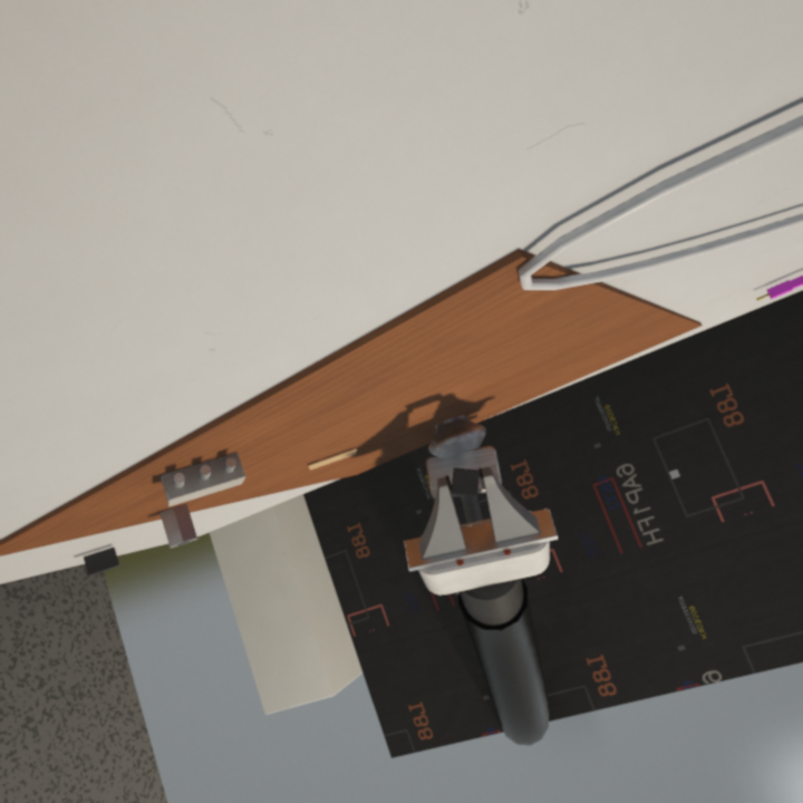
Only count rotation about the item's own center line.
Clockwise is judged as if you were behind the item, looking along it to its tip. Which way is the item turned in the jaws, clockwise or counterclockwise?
Counterclockwise
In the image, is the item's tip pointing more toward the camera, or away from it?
Toward
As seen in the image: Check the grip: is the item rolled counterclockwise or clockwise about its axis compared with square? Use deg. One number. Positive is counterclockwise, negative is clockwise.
-19
